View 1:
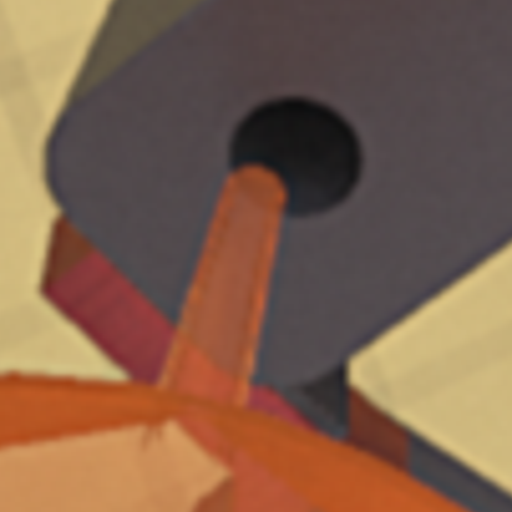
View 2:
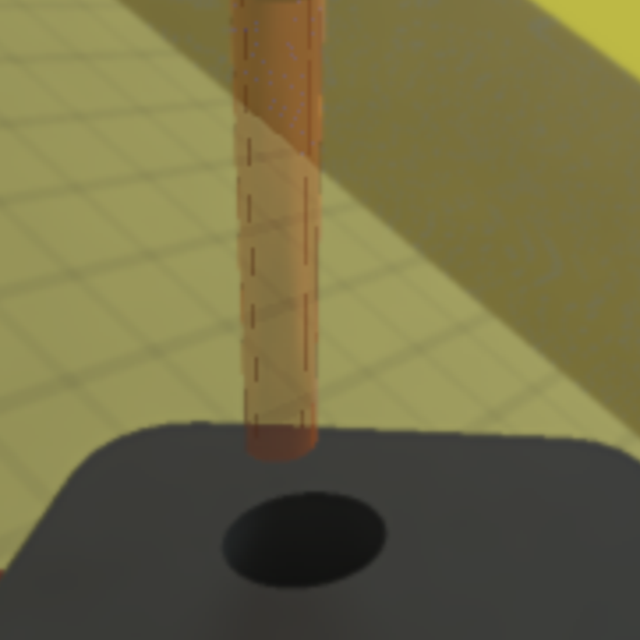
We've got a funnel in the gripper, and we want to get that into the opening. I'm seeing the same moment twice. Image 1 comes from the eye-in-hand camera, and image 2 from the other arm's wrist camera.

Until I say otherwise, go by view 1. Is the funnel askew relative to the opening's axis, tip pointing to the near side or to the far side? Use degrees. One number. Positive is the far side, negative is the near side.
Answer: 0
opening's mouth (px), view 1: [295, 157]
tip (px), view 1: [253, 194]
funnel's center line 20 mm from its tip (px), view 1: [217, 335]
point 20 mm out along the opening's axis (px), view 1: [266, 289]
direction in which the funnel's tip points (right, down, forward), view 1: [0.04, -0.33, 0.94]
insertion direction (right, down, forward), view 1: [0.04, -0.33, 0.94]
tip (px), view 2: [280, 443]
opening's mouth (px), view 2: [305, 537]
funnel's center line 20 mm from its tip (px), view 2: [278, 172]
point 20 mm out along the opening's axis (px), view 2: [304, 269]
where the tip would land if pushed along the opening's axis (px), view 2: [281, 521]
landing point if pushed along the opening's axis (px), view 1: [263, 157]
